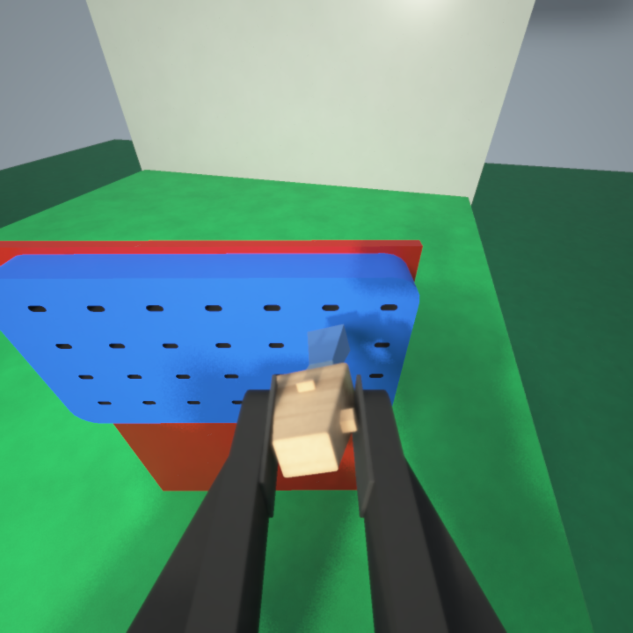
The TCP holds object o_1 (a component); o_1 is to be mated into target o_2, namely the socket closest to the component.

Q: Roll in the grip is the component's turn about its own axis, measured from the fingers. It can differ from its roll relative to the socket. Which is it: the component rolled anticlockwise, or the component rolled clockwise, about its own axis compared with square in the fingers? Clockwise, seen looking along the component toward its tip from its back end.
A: anticlockwise
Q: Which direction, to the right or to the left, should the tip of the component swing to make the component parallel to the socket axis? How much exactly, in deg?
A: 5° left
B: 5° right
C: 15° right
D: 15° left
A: A
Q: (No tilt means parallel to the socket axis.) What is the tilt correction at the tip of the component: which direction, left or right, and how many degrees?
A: Left, 5°
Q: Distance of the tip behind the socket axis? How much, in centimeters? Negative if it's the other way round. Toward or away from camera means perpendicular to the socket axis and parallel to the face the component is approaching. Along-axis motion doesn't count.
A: 0.16
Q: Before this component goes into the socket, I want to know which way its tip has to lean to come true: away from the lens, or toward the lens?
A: Toward the lens
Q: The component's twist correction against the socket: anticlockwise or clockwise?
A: The twist correction is clockwise.
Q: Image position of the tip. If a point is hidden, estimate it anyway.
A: (331,328)
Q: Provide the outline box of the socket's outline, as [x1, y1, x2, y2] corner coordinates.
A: [321, 304, 339, 311]
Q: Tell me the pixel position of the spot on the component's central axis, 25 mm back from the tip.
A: (324,359)
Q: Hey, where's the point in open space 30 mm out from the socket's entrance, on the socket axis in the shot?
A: (335,377)
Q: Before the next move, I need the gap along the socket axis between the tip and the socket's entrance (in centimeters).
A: 0.88 cm
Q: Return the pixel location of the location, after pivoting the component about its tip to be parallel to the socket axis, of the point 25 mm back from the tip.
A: (335,392)
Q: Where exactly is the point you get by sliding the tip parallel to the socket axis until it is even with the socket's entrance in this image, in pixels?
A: (330,311)
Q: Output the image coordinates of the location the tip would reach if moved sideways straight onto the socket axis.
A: (331,324)
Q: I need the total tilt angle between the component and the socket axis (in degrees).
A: 25°
